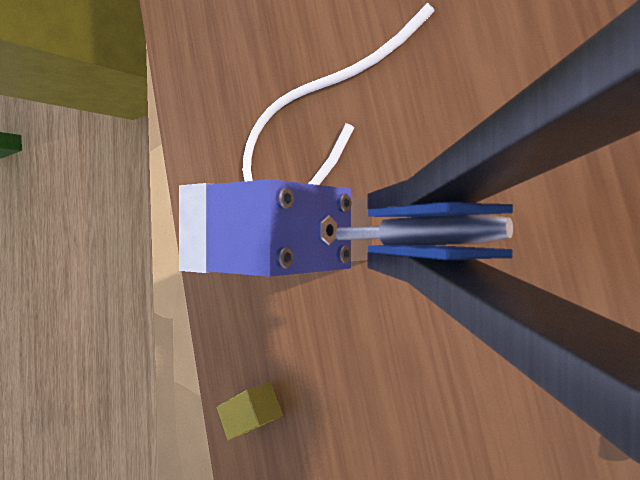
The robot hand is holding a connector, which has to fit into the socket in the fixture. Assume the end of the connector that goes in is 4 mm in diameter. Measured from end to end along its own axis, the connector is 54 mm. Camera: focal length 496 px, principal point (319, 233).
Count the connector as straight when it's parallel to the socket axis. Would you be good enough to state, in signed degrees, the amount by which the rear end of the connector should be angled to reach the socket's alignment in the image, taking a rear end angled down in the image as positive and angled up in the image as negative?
+2°

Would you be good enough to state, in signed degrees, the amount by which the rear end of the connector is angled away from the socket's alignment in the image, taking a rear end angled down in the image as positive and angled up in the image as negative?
-2°

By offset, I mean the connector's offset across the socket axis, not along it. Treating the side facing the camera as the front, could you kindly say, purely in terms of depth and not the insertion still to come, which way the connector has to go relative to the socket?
Toward the back

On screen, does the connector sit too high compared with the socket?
No
